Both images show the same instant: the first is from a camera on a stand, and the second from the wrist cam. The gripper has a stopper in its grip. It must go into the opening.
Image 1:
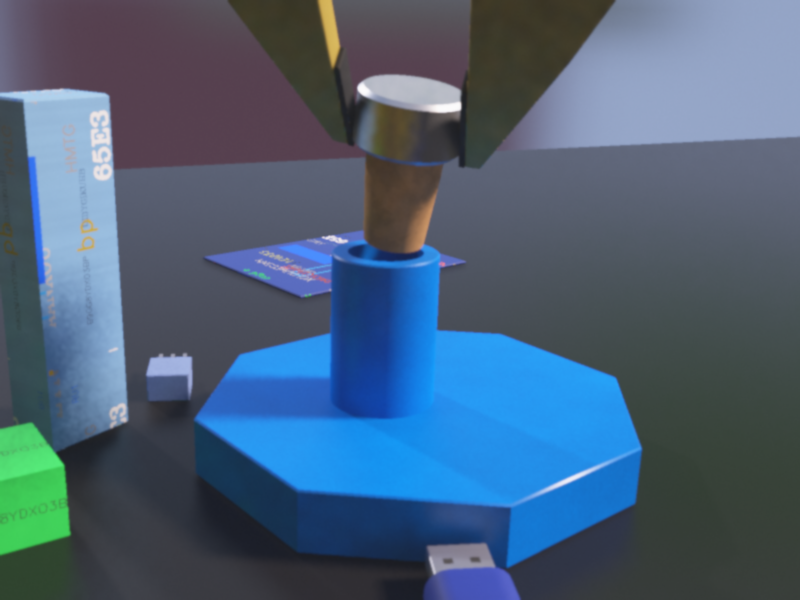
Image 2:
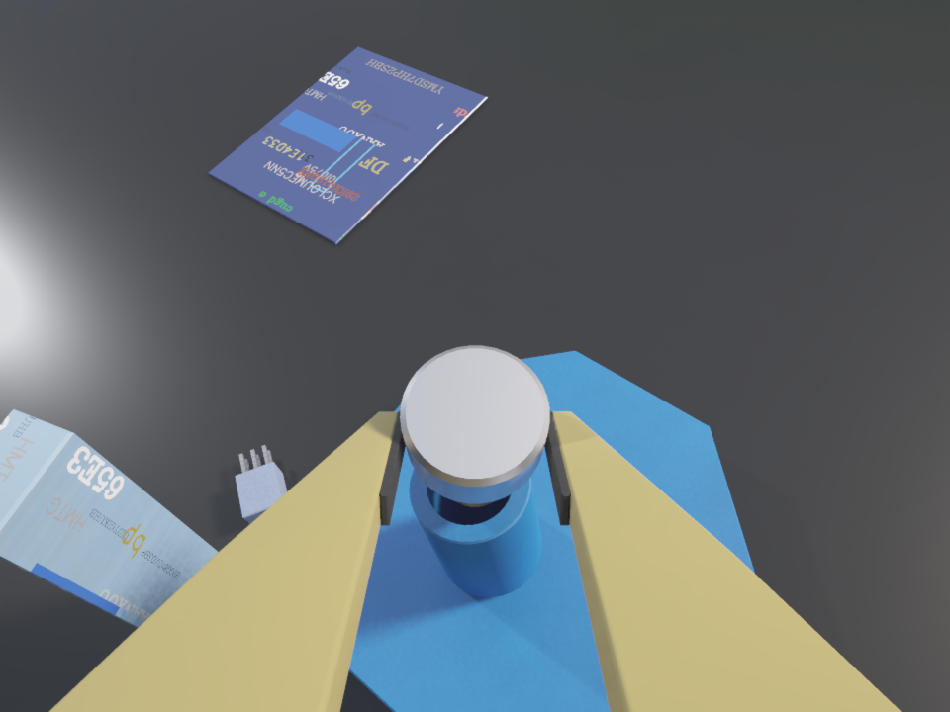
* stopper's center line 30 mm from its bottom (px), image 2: (475,424)
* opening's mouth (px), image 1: (385,251)
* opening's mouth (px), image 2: (469,483)
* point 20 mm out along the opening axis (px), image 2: (454,440)
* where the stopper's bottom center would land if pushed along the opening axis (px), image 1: (393,251)
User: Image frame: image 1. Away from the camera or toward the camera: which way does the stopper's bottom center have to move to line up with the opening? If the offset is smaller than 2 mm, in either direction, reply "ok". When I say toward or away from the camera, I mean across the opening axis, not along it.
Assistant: ok
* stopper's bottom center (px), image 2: (475,472)
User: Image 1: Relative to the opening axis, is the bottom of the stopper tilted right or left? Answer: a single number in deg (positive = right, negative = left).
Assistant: -6
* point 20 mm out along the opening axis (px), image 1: (388,168)
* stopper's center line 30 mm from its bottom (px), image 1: (410,118)
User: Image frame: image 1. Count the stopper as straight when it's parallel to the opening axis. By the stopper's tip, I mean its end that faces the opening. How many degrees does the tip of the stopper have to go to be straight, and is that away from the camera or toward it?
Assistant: 10°, toward the camera
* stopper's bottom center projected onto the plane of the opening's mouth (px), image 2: (476,478)
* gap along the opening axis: 2.8 mm
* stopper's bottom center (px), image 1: (393,239)
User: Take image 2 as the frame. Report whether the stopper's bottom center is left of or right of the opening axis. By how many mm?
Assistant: right, 1.8 mm
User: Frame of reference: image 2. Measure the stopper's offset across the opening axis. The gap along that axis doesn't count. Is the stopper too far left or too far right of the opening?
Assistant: right
